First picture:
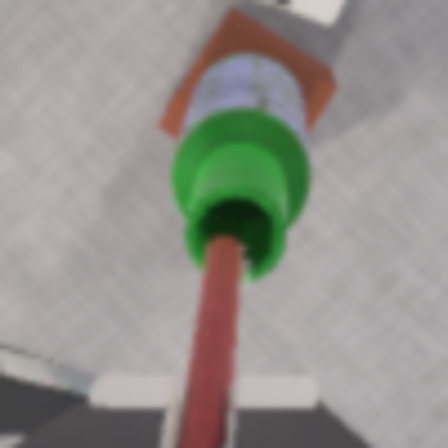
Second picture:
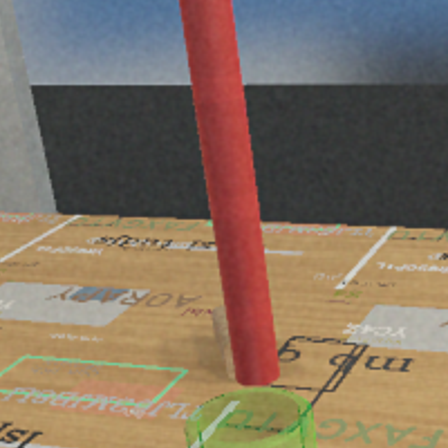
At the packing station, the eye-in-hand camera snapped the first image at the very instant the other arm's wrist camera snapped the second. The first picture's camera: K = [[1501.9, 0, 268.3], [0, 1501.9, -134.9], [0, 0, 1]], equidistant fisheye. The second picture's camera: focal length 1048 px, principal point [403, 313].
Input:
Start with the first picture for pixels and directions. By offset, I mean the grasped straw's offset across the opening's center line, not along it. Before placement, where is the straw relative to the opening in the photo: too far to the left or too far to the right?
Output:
It's too far to the left.
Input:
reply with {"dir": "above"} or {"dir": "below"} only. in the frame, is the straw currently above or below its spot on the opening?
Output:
{"dir": "below"}
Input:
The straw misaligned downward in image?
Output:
Yes
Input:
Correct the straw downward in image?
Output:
No
